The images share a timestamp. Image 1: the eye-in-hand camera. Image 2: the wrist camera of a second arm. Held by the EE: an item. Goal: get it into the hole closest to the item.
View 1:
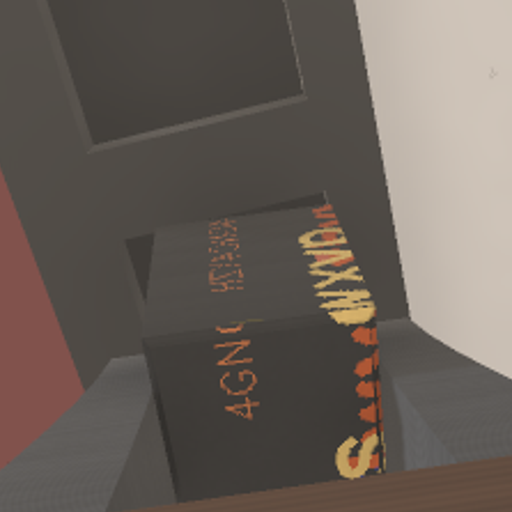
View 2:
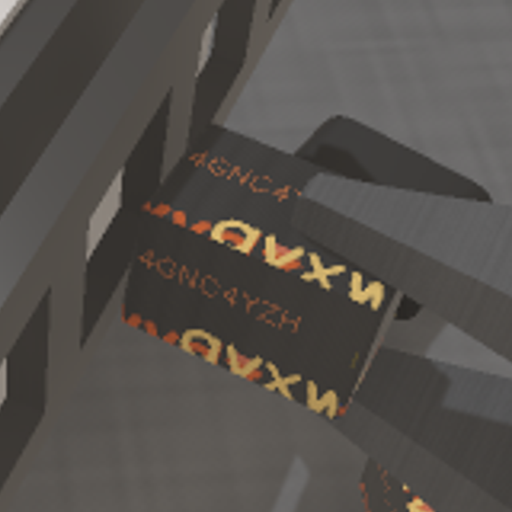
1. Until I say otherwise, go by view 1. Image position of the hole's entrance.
(246, 316)
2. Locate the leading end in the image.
(254, 294)
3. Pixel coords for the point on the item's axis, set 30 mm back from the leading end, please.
(269, 398)
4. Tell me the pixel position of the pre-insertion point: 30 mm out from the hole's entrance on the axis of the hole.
(248, 407)
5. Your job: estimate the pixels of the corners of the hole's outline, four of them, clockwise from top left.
(115, 242), (325, 191), (365, 383), (176, 427)
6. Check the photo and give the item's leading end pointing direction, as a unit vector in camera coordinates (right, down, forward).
[-0.10, -0.50, 0.86]
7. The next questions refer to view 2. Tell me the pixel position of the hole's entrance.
(125, 220)
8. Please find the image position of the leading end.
(162, 220)
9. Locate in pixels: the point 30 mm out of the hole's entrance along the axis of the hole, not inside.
(319, 290)
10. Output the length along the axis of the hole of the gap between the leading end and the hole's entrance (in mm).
4 mm
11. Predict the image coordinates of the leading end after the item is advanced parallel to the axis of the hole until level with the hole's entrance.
(135, 210)
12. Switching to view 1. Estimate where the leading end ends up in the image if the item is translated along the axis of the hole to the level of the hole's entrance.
(254, 284)
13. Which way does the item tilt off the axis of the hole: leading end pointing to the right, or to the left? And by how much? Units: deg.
left, 2.2°
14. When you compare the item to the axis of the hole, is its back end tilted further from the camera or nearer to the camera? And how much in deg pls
further, 3.2°
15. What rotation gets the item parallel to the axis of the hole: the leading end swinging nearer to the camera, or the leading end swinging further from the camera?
further
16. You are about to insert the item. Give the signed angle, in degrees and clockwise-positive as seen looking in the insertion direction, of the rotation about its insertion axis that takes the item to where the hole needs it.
-6.3°
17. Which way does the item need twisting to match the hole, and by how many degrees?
Counterclockwise, 6.3°
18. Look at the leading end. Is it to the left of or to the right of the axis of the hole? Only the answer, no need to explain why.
right
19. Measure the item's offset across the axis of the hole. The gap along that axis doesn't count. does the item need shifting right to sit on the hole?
no
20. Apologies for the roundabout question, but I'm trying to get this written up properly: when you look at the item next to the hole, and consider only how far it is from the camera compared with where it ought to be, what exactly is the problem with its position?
It's too close to the camera
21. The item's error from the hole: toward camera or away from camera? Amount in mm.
Toward camera, 5 mm.
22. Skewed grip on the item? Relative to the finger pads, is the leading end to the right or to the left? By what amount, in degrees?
0.0°
